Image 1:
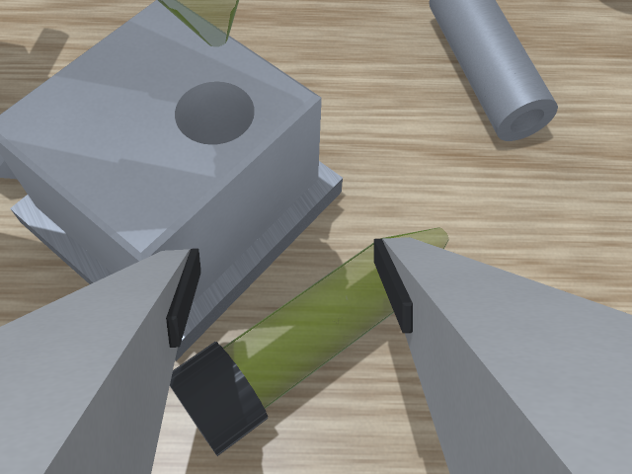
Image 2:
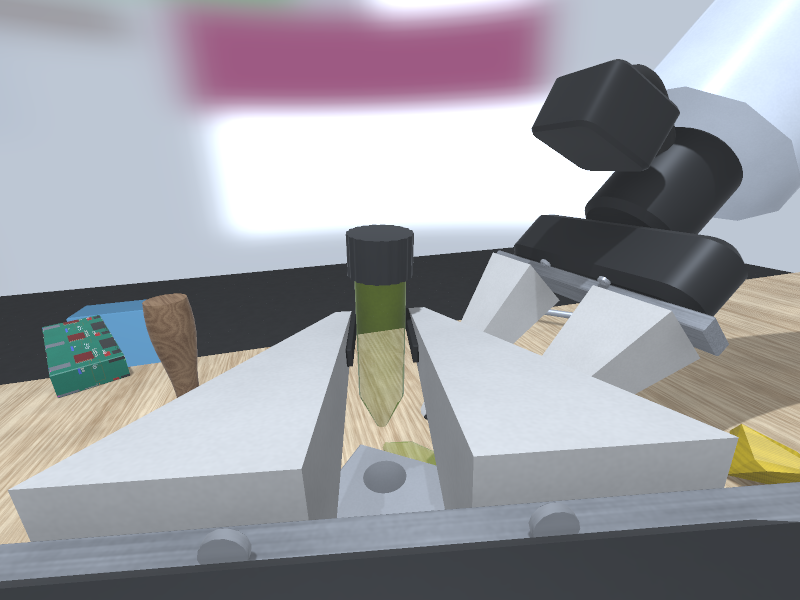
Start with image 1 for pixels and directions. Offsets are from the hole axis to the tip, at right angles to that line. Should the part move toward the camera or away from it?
away

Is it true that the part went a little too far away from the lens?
No

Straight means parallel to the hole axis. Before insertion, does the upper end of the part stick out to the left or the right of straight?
left

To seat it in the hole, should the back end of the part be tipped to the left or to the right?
right

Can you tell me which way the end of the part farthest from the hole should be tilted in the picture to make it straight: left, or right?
Right

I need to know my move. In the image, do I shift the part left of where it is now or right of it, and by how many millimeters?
Left of it, 2.8 mm

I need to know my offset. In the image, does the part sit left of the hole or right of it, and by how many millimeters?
Right of it, 2.8 mm
